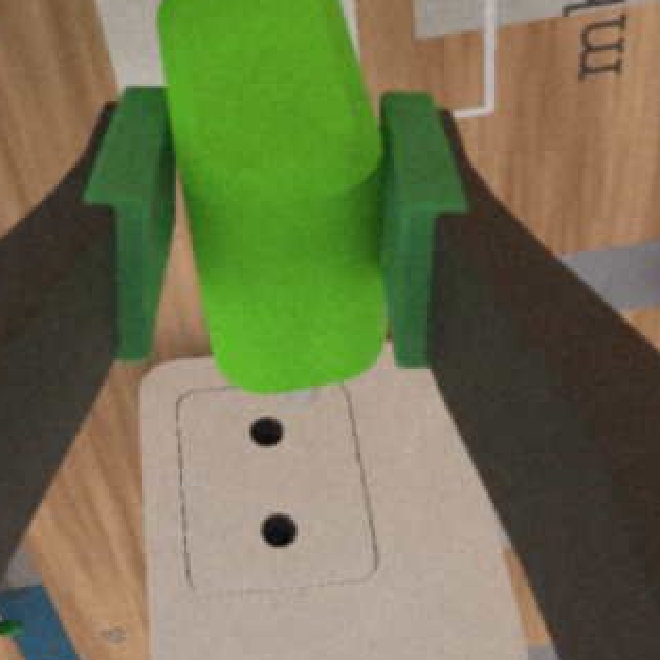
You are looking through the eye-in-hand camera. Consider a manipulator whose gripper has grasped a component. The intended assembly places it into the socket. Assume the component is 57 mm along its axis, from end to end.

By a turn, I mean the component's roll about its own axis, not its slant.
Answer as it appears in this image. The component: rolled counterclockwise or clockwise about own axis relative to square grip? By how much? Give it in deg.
10° counterclockwise
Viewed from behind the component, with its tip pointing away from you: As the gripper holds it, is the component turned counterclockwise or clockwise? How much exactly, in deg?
10° counterclockwise
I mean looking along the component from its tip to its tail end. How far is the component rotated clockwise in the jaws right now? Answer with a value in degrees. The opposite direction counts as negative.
10
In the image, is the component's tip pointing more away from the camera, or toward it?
away
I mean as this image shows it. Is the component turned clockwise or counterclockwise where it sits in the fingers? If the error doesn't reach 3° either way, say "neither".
counterclockwise
